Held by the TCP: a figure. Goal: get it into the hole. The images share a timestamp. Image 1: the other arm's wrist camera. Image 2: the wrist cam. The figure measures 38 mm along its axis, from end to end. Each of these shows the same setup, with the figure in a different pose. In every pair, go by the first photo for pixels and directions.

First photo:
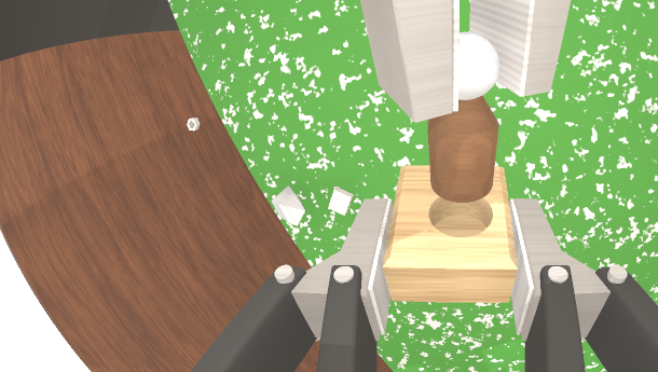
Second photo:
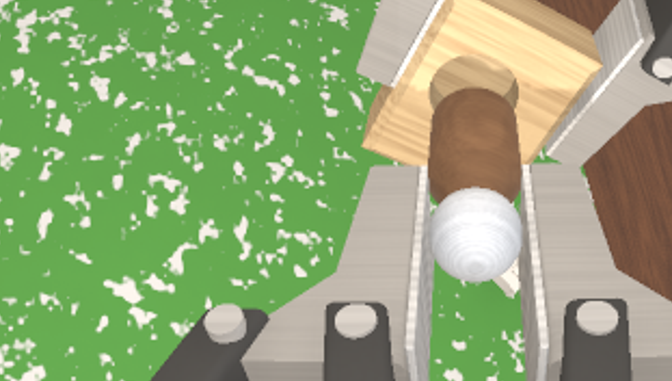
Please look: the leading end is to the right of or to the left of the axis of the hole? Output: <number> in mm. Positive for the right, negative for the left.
0.0
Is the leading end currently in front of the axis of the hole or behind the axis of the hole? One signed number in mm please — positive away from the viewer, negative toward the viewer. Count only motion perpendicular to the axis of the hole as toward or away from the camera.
0.0
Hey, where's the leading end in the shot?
(461, 182)
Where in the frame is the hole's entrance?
(460, 212)
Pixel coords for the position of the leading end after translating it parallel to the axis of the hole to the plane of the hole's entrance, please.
(460, 212)

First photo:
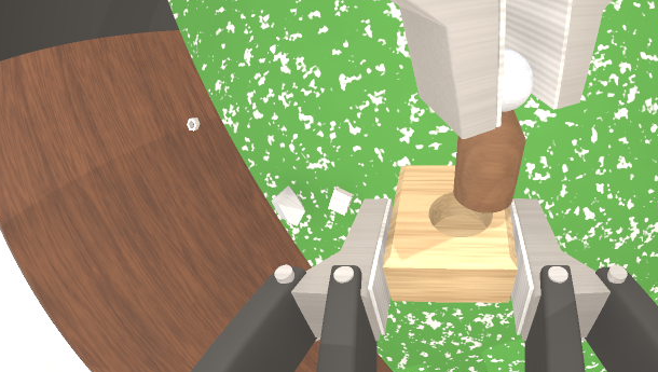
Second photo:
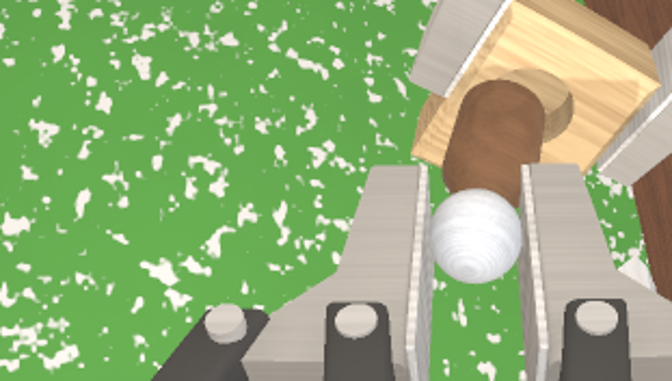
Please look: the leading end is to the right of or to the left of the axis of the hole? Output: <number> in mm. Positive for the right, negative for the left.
+5.7
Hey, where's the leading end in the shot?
(483, 194)
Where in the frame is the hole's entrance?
(460, 212)
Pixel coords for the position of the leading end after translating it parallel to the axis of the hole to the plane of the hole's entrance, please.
(481, 214)
